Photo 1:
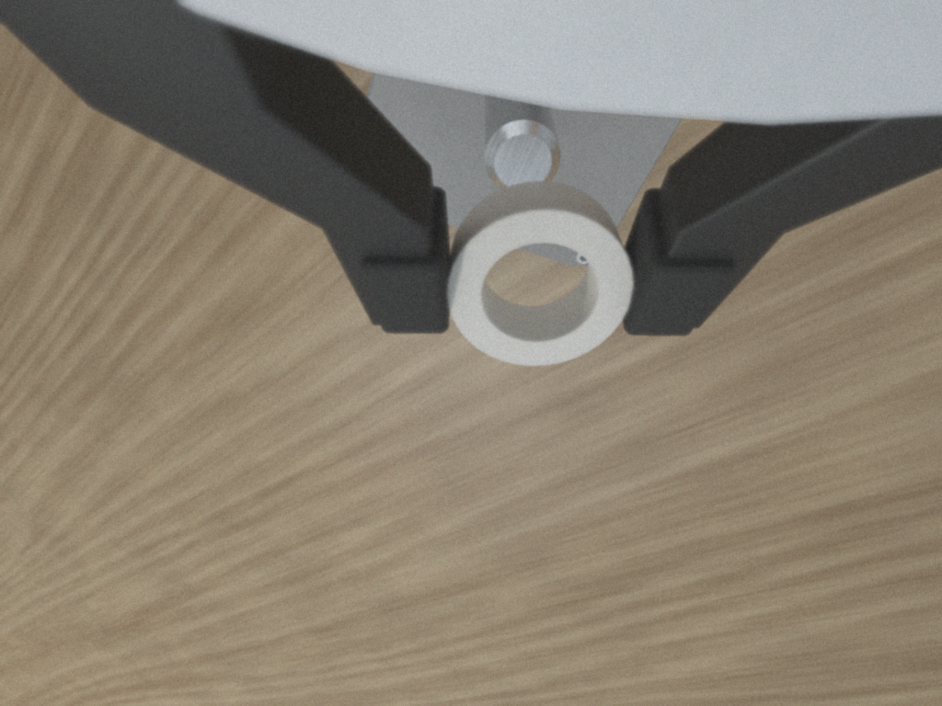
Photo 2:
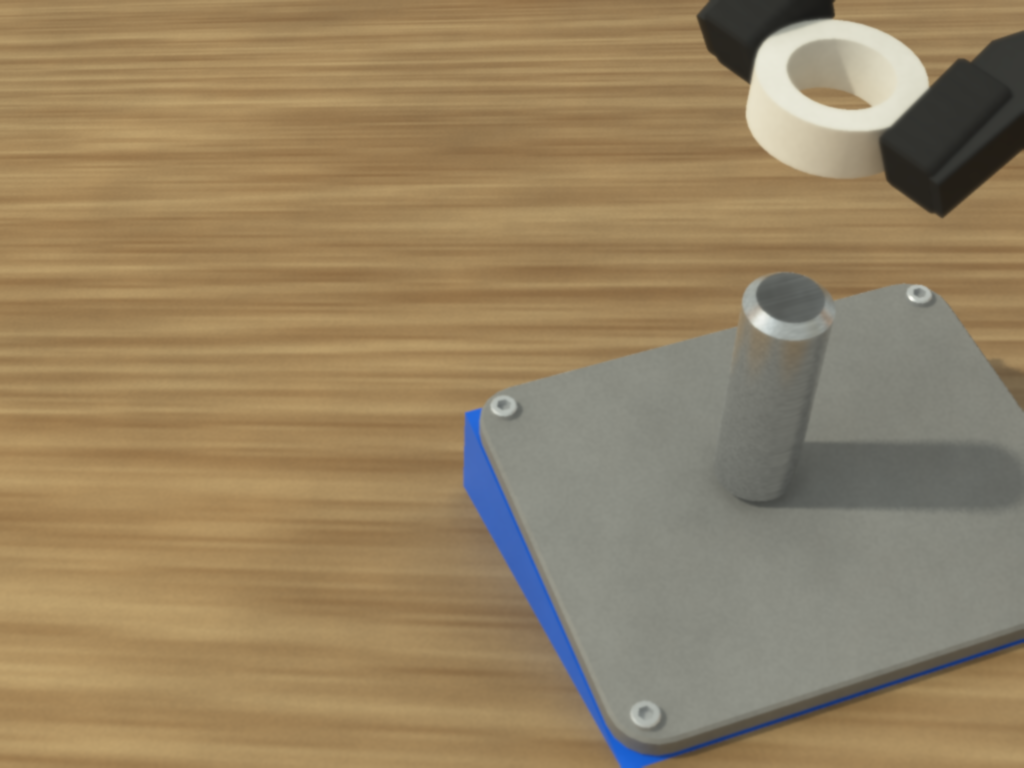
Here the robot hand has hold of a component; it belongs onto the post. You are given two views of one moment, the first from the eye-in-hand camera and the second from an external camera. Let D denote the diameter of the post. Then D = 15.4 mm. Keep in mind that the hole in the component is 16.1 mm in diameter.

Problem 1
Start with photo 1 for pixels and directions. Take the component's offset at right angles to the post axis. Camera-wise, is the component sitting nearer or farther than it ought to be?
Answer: nearer
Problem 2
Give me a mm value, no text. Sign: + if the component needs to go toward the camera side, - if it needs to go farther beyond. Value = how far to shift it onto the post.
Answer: -0.8
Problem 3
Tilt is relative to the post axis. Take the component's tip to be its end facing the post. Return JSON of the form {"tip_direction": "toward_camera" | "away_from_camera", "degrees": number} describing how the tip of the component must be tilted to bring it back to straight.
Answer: {"tip_direction": "toward_camera", "degrees": 2}
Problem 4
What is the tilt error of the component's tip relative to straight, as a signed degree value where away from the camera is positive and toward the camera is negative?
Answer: +2°
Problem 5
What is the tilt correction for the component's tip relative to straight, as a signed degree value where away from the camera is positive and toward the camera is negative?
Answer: -2°
